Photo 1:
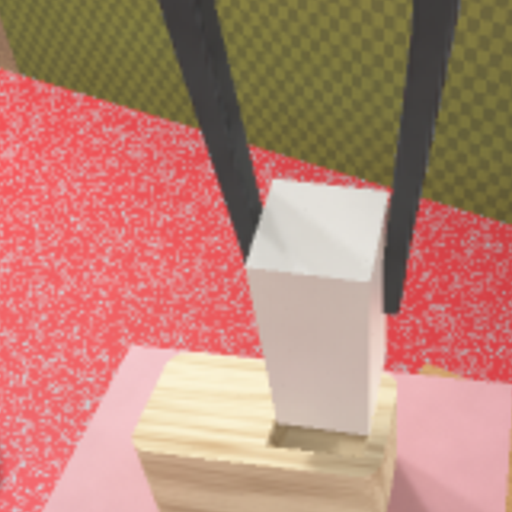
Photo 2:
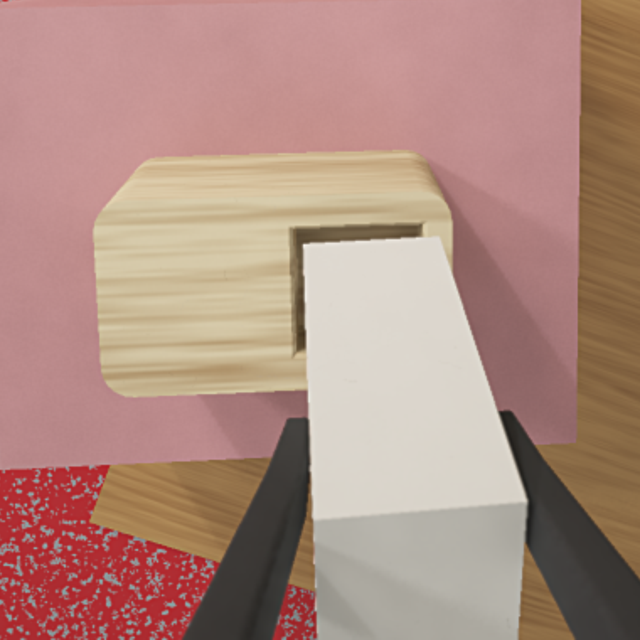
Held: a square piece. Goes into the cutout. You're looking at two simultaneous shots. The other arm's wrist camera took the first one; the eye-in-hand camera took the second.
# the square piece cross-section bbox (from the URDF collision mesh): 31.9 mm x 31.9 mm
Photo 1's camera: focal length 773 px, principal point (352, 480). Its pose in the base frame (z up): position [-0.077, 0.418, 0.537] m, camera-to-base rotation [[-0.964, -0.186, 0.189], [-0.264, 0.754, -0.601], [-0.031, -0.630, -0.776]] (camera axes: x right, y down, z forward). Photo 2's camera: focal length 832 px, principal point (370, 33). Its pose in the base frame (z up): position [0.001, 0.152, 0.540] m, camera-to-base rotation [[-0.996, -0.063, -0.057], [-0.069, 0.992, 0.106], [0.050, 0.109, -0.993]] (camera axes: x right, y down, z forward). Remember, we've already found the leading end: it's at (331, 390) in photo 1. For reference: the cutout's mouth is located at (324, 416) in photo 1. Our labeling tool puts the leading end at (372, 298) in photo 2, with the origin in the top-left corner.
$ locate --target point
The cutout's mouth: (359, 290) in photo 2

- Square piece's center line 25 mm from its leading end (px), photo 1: (328, 345)
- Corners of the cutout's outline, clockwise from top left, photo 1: (290, 379), (377, 388), (362, 455), (268, 444)
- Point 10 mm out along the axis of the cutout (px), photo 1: (323, 395)
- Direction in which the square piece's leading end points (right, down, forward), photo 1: [0.02, 0.46, 0.89]
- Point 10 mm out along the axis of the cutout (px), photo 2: (361, 307)
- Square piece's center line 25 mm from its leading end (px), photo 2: (383, 370)
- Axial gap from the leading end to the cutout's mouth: 11 mm
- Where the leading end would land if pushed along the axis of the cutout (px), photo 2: (369, 280)
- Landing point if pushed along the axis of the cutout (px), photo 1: (333, 411)
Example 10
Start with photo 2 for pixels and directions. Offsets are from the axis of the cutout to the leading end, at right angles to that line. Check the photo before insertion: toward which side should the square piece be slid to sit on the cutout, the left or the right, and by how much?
The left, 3 mm
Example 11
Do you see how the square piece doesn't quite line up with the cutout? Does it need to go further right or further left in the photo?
It needs to go further left.
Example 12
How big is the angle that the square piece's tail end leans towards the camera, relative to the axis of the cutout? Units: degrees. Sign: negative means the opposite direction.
-11
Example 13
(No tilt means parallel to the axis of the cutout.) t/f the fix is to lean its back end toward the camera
true
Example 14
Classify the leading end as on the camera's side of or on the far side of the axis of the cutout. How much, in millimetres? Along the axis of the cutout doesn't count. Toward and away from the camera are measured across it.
2 mm to the camera's side
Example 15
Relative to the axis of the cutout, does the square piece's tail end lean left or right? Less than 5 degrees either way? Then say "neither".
neither
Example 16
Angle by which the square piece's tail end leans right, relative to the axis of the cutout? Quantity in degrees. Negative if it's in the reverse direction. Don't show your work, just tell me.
2
